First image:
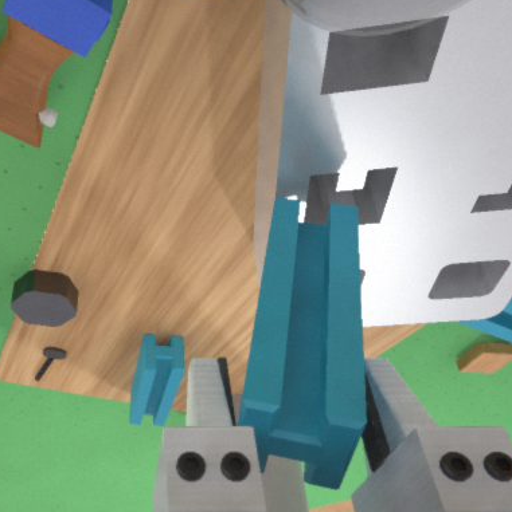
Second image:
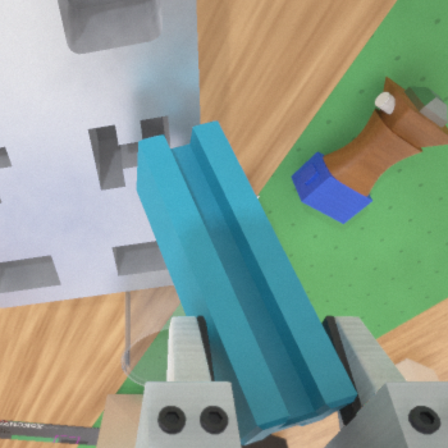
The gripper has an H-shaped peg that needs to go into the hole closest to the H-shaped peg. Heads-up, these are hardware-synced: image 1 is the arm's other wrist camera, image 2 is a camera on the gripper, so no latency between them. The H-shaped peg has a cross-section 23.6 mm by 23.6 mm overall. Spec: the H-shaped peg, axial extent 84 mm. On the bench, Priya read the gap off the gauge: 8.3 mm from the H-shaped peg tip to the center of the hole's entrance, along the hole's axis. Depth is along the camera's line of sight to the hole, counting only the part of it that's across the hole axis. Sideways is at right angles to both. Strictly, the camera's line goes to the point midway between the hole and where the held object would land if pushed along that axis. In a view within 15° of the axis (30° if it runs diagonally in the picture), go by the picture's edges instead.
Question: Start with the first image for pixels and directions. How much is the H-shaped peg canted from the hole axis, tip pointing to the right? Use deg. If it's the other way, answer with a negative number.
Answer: 7

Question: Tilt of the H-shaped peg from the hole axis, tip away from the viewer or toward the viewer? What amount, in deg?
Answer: 19° away

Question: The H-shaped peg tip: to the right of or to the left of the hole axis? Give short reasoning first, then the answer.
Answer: Tip at (308, 233), hole at (346, 200)
Gap along the axis ≈ 8.3 mm
Pushed straight in, it lands at (304, 213)
Its miss has a component of 44.2 px to the left
Scale that way ≈ 3.42 px/mm
Offset = 44.2 / 3.42 = 12.9 mm
=> left

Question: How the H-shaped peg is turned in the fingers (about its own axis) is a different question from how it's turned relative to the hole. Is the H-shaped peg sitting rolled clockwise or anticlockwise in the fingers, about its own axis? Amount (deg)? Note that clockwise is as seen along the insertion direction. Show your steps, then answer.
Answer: Across its tip, its midline runs from (273, 228) to (344, 237)
Square in the fingers, that would run from (273, 227) to (344, 238)
So it's rolled about 2° anticlockwise
=> 2° anticlockwise

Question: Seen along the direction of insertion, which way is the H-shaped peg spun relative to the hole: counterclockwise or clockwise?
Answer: It's spun clockwise.

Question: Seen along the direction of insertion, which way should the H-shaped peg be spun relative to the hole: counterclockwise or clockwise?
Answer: It should be spun counterclockwise.

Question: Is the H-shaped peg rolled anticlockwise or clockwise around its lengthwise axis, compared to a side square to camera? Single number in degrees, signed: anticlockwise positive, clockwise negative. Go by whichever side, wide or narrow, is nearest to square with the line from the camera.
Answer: -7
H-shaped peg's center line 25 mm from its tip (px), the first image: (304, 281)
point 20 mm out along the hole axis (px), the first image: (359, 250)
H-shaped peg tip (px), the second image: (173, 154)
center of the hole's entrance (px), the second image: (132, 155)
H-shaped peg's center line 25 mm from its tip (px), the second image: (203, 222)
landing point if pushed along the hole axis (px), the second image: (170, 138)
